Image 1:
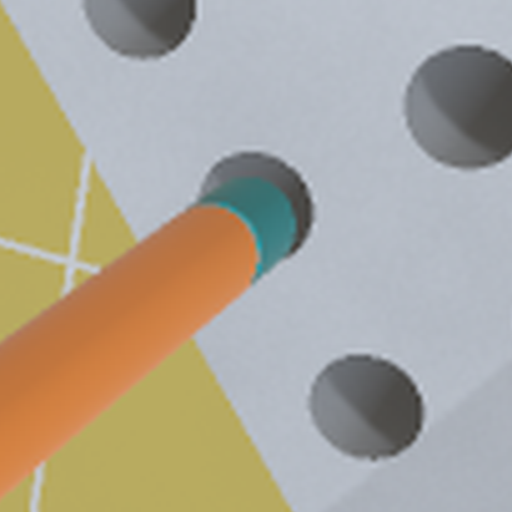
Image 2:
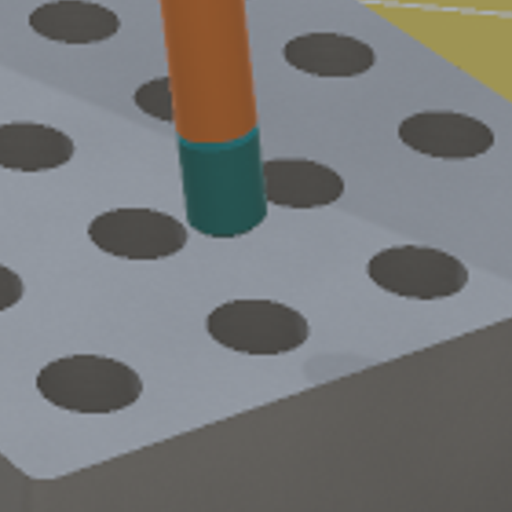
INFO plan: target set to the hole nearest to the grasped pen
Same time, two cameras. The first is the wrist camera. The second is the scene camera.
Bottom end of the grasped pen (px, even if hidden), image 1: (250, 223)
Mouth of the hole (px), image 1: (255, 208)
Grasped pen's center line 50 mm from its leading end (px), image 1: (54, 376)
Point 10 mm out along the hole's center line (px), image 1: (219, 250)
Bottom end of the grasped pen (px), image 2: (228, 221)
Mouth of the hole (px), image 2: (257, 326)
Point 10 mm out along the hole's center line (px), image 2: (264, 250)
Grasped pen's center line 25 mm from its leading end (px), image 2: (204, 22)
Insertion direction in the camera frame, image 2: [-0.03, 0.83, 0.56]
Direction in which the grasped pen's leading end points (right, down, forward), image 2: [0.14, 0.83, 0.53]
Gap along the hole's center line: 11.6 mm
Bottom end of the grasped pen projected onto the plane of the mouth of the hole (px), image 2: (220, 309)
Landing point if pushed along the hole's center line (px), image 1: (291, 174)
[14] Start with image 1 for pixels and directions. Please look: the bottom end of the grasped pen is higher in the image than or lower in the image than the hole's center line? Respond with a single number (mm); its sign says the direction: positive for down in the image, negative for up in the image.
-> -4.3
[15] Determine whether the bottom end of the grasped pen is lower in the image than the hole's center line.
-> No
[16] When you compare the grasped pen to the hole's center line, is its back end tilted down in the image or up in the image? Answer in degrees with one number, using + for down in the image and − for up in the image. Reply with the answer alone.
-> -10.1
